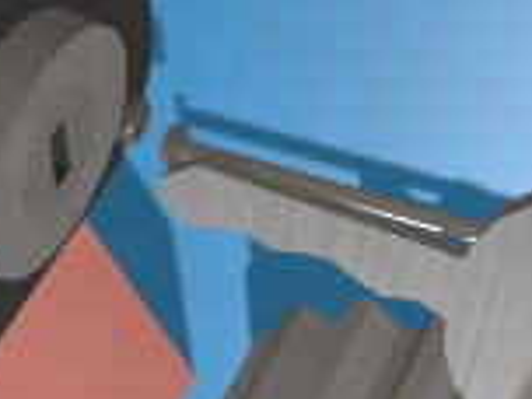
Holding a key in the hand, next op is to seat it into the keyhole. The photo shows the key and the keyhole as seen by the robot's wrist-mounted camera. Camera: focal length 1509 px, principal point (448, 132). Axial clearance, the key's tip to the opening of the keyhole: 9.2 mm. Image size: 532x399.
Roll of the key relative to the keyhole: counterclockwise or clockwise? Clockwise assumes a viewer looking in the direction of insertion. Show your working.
Across its tip, its midline runs from (162, 191) to (165, 171)
Matched to the keyhole, that would run from (164, 188) to (163, 174)
So it's rolled about 22° clockwise
Answer: Clockwise

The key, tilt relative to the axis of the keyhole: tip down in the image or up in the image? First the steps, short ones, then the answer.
Tip at (163, 181)
30 mm back along its center line: (496, 299)
If it were straight, that would be at (493, 309)
The difference has a component of 10.6 px up in the image
At about 12.27 px/mm, that's 10.6 / 12.27 = 0.9 mm
Its rear end leans asin(0.9 / 30) = 2° that way, so its tip points down in the image
Answer: Down

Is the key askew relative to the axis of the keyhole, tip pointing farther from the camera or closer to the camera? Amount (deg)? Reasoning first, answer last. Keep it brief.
If it were straight, the key would be seen about 73° from end-on
It's seen about 72° from end-on
Its rear end leans 73 - 72 = 1° closer to the camera, so its tip points farther from the camera
Answer: Farther, 1 deg

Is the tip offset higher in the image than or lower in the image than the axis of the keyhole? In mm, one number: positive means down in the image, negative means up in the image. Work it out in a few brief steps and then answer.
Tip at (163, 181), keyhole at (60, 153)
Gap along the axis ≈ 9.2 mm
Pushed straight in, it lands at (67, 144)
Its miss has a component of 11.2 px up in the image
Scale that way ≈ 11.77 px/mm
Offset = 11.2 / 11.77 = 1.0 mm
Answer: -1.0

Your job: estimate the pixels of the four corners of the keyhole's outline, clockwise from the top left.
(65, 115), (71, 168), (55, 190), (49, 137)

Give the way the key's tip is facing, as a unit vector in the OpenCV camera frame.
[-0.94, -0.32, 0.16]

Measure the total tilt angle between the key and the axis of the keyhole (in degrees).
2 deg
